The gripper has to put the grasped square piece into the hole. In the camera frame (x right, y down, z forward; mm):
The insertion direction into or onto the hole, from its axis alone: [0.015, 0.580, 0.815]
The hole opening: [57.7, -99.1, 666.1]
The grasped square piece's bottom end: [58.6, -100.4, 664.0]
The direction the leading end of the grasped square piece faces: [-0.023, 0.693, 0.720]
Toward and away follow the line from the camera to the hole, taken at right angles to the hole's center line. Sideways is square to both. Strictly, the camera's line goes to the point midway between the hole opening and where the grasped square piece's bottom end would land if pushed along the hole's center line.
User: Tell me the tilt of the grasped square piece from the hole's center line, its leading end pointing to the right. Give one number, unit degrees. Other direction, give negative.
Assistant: -1

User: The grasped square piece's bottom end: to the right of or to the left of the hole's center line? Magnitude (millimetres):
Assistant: right, 1 mm

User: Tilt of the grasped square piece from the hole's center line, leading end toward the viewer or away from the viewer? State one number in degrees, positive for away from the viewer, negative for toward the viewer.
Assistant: -9
